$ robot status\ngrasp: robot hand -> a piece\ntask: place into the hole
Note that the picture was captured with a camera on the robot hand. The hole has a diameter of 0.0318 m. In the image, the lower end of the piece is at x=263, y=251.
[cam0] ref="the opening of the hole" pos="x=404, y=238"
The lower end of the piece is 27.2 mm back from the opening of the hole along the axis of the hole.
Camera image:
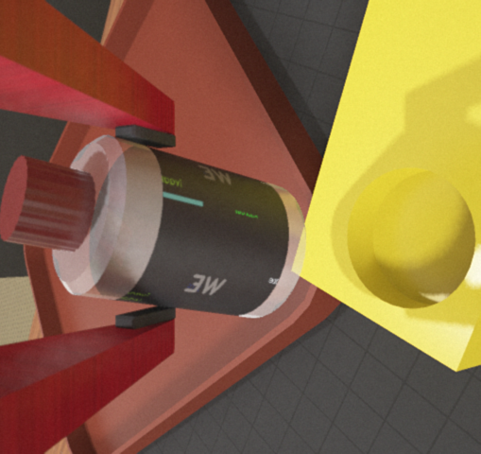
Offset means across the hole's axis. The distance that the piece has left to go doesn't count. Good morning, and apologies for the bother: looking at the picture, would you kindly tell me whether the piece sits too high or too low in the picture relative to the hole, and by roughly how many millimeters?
Too low, by 2 mm
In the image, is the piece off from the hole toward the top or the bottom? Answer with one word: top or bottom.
bottom
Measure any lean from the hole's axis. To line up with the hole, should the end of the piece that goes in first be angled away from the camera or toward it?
away
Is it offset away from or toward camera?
Away
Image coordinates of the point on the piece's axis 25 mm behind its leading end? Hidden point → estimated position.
x=169, y=231
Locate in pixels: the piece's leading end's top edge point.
x=270, y=195
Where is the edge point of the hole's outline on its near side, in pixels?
x=475, y=235
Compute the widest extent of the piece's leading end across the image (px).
115 px
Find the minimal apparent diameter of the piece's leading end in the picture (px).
75 px
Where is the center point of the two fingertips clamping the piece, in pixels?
x=167, y=226
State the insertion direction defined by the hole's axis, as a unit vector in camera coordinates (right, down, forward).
[0.83, 0.00, 0.56]
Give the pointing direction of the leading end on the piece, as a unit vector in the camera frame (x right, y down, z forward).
[0.84, 0.18, 0.51]
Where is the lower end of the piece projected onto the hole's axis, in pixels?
x=323, y=239
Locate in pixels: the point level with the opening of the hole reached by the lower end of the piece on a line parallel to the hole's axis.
x=343, y=248
